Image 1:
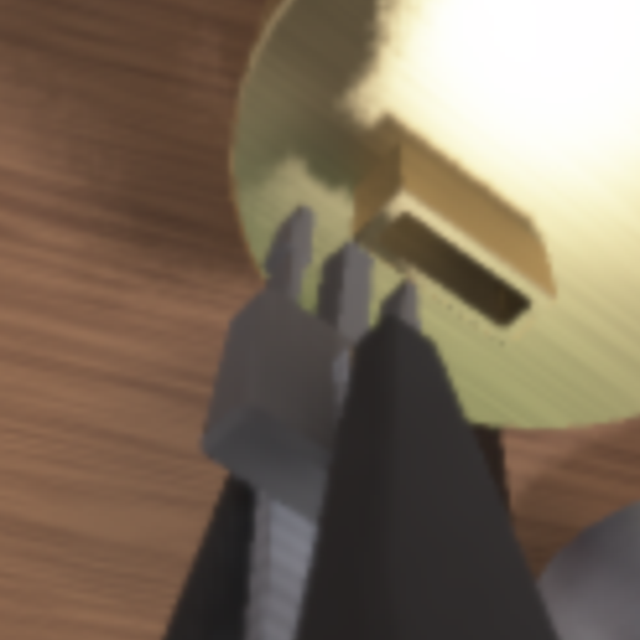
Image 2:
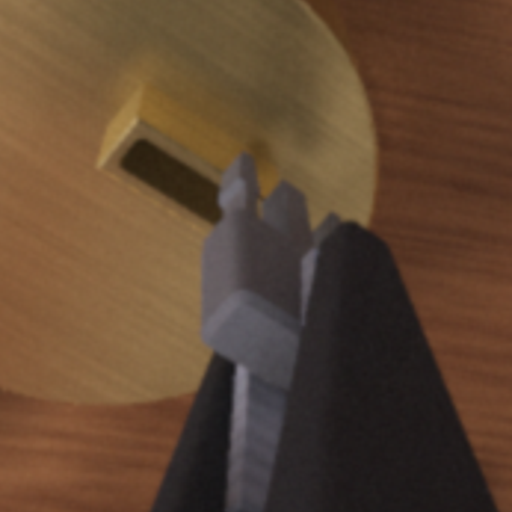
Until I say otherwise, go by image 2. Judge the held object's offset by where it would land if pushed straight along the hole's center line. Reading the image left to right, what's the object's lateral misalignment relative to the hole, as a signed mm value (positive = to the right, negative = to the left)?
+13 mm

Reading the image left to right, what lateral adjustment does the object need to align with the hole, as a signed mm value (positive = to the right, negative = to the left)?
-13 mm

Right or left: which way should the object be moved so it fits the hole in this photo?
left

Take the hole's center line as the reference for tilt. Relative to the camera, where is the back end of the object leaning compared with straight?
Toward the camera

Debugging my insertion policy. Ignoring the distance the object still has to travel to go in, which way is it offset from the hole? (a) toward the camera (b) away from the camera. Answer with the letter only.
b

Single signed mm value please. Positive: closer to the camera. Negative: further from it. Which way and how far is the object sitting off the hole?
-2
